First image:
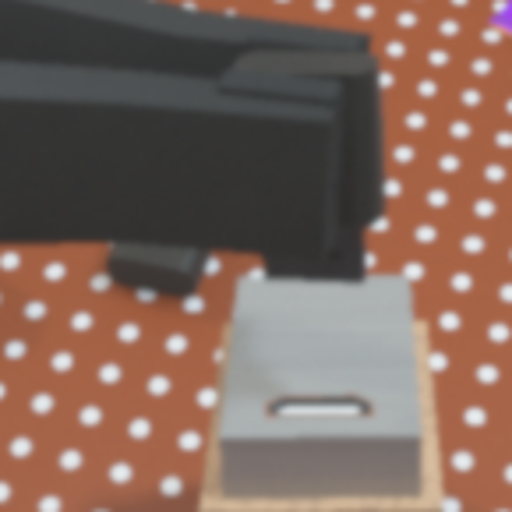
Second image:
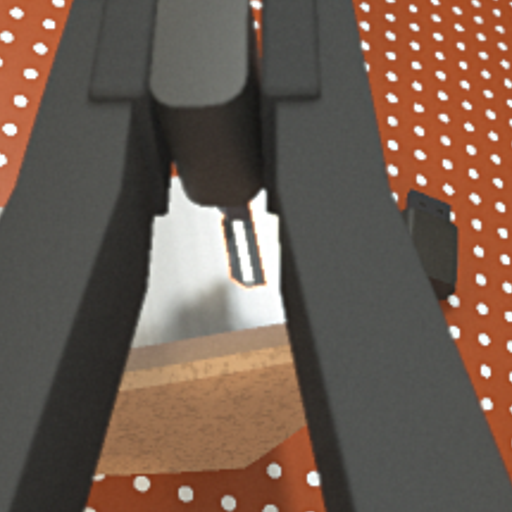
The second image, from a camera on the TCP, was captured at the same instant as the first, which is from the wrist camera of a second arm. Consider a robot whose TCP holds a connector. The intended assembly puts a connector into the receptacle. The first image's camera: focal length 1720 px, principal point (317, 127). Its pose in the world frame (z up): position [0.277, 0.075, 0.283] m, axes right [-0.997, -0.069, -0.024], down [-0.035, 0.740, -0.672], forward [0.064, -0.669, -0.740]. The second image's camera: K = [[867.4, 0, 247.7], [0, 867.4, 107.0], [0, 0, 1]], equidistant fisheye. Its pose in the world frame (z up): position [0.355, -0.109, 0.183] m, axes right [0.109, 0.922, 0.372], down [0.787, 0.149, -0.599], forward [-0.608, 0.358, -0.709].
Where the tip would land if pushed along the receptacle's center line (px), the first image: (319, 406)
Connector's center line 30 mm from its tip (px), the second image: (201, 34)
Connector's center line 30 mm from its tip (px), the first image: (306, 67)
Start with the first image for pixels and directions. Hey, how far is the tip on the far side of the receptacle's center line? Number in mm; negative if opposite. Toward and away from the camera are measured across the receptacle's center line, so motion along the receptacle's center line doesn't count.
0
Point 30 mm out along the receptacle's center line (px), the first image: (314, 214)
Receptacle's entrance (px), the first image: (319, 406)
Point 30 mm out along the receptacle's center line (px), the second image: (226, 137)
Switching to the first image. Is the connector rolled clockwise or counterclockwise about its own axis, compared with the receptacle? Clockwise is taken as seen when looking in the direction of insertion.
Clockwise
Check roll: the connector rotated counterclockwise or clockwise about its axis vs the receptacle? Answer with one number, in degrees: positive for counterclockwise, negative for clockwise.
-10.5
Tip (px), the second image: (233, 175)
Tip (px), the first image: (316, 275)
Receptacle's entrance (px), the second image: (242, 245)
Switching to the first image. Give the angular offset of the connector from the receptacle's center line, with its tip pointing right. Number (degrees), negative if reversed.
+1.3
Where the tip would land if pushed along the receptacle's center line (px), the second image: (243, 244)
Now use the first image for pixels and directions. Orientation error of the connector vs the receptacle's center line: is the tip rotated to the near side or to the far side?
Near side
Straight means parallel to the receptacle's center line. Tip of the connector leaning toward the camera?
Yes
